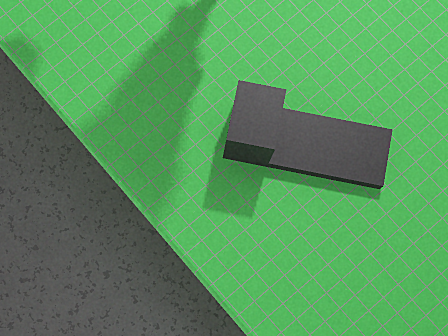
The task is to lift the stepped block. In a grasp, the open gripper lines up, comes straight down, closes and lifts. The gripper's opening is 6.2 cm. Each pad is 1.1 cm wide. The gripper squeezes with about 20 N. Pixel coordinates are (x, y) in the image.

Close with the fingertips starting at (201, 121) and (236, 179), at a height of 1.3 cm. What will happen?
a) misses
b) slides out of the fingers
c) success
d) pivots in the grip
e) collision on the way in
b
